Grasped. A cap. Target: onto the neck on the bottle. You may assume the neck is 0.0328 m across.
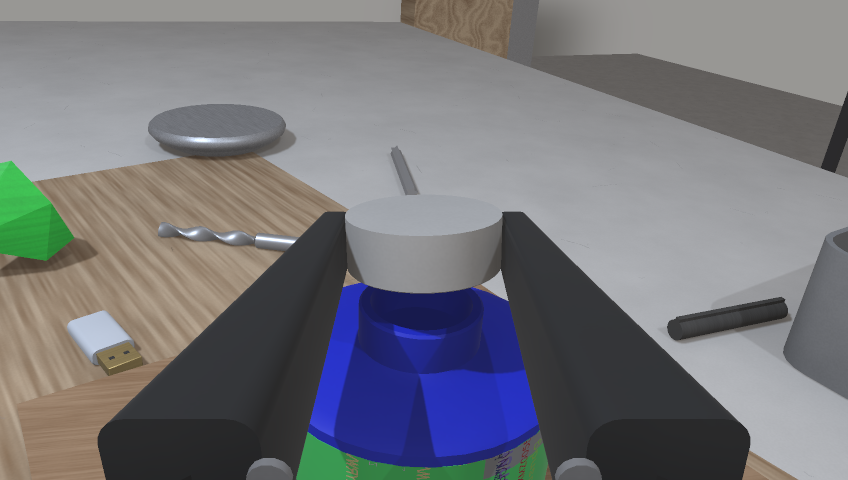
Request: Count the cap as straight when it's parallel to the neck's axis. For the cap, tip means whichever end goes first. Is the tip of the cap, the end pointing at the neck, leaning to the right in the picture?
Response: Yes
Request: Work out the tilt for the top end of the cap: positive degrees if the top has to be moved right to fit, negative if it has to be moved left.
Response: +4°
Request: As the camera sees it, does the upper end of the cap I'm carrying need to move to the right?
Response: Yes
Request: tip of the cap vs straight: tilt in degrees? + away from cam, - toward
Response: -8°
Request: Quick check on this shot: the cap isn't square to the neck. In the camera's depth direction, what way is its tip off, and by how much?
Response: Toward the camera, 8°
